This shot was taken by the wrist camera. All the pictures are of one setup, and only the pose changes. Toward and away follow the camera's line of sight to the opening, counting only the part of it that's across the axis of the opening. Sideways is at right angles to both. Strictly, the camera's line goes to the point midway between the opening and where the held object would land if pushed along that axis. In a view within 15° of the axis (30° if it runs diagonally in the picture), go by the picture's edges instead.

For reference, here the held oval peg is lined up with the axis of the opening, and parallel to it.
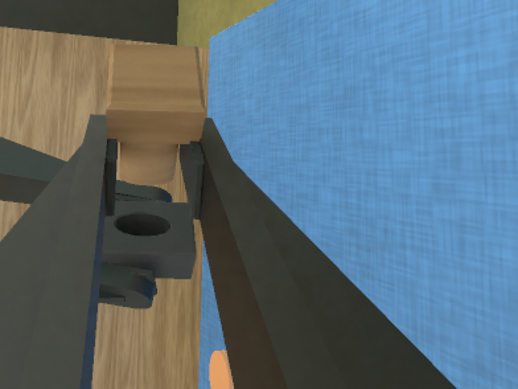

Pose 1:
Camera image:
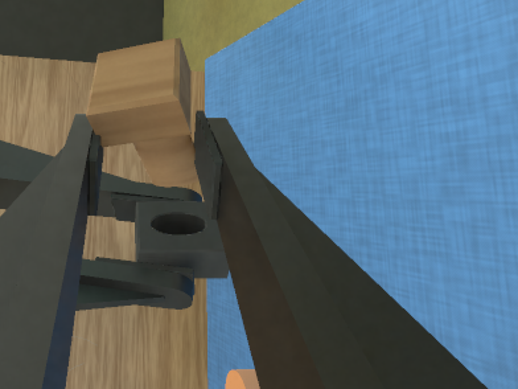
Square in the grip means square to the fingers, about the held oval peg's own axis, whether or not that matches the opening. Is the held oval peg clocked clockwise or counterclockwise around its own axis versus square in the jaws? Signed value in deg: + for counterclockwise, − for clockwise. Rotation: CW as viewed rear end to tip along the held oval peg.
-4

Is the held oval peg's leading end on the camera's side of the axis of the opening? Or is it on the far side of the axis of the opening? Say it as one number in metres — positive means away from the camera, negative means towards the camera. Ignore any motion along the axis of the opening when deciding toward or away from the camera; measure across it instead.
-0.004

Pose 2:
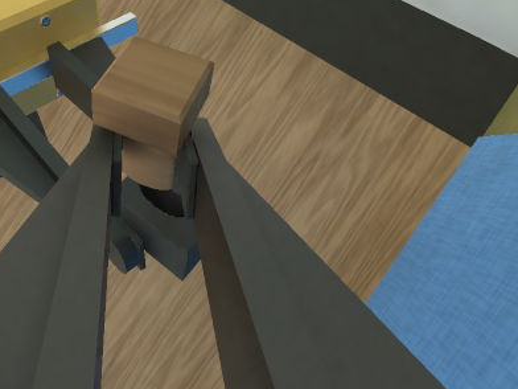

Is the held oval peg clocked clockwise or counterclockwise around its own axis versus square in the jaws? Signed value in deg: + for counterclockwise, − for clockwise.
-25

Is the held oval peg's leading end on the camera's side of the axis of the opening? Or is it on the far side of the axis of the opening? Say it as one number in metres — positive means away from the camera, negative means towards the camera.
-0.002

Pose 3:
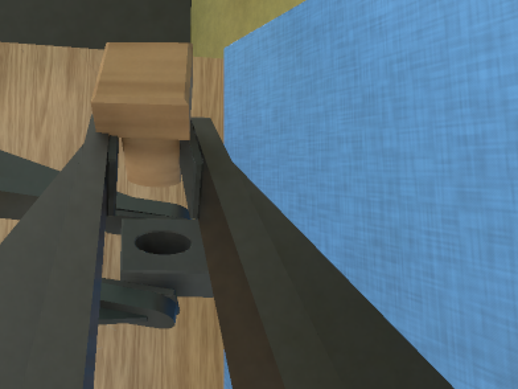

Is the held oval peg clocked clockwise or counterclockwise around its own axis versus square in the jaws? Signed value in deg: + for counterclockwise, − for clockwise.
-7

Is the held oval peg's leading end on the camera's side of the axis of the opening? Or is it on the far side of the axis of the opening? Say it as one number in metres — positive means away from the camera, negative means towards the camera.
0.003

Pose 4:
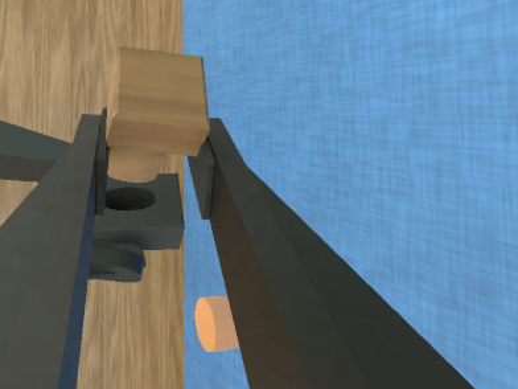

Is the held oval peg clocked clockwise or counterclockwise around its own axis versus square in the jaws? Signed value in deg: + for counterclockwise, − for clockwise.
0

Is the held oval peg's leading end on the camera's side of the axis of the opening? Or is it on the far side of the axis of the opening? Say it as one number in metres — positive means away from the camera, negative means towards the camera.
0.000

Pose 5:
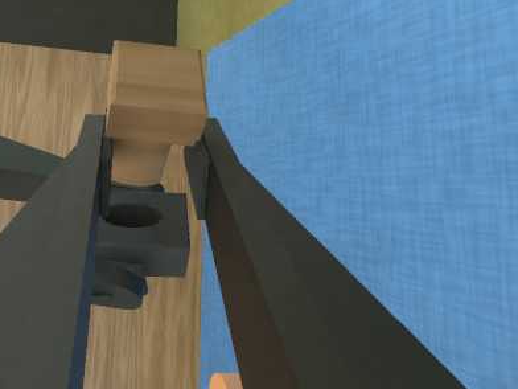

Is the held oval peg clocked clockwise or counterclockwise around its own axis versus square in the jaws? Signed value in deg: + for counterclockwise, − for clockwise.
0

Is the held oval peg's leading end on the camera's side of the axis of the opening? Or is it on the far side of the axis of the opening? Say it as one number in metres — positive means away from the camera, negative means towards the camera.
0.005

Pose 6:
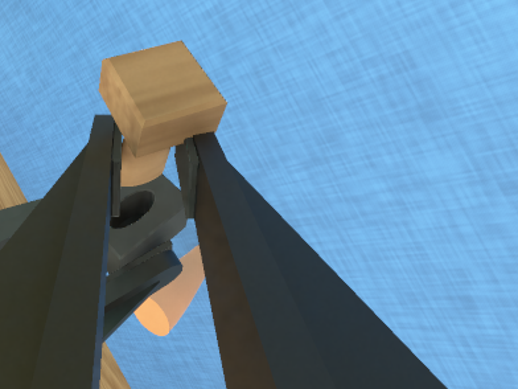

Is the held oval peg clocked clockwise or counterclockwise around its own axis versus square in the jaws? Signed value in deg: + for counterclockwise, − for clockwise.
26

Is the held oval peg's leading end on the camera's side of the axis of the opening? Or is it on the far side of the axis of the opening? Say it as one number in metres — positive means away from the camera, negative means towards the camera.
0.002

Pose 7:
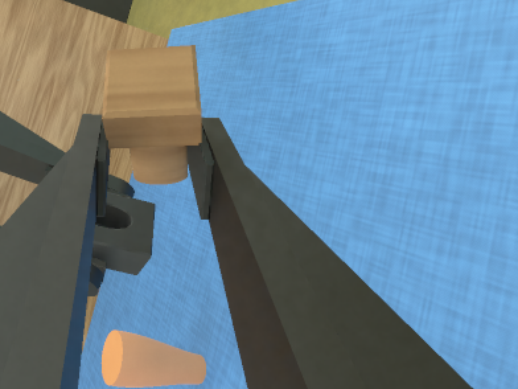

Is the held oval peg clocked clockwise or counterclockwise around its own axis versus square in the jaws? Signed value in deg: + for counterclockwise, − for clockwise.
0
